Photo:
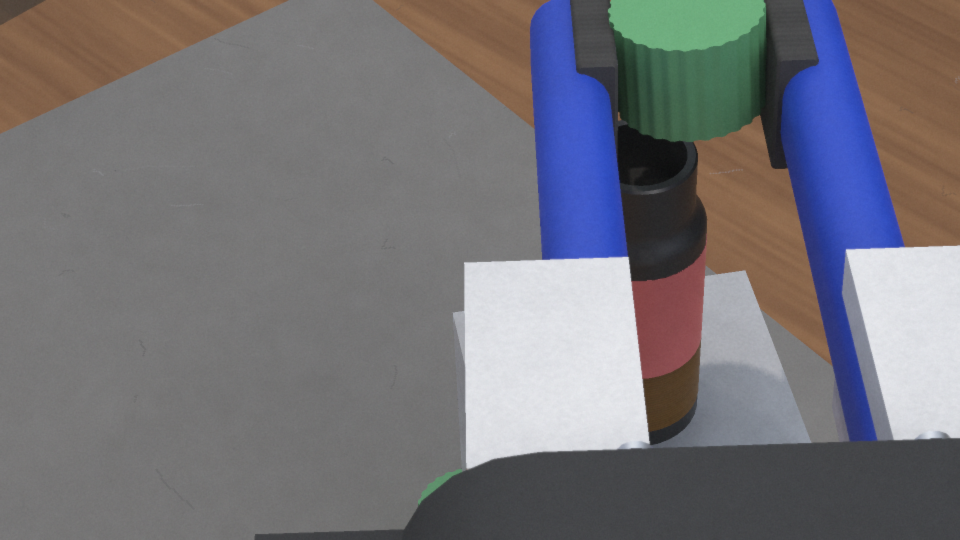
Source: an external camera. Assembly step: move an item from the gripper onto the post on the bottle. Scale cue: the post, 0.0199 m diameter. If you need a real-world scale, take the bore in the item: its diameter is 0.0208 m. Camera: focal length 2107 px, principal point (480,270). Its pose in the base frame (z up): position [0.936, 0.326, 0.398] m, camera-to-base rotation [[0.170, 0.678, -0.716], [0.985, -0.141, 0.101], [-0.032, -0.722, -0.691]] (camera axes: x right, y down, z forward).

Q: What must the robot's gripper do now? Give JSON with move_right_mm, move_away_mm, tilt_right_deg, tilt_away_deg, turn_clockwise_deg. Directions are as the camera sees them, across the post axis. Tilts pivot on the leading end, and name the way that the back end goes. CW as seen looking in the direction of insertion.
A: {"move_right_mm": -8.1, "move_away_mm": 0.2, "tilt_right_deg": 4, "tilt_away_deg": -4, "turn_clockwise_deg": 0}

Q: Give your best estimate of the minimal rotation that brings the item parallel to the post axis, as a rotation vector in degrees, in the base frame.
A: [-3, 5, 0]

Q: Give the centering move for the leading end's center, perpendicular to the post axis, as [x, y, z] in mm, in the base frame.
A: [-2.3, -7.8, 0.0]

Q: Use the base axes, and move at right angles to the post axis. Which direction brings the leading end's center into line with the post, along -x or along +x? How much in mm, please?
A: -x, 2.3 mm

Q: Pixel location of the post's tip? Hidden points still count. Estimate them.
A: (639,154)

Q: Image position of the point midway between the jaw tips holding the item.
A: (682,36)

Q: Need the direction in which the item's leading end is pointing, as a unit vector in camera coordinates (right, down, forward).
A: [0.10, 0.77, 0.63]

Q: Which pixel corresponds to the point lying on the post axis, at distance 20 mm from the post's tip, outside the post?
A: (642,60)

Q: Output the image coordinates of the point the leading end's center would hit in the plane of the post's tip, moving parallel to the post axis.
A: (687,156)

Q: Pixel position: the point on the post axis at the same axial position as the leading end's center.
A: (641,95)

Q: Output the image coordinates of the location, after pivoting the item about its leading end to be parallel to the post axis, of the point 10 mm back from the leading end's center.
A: (692,49)
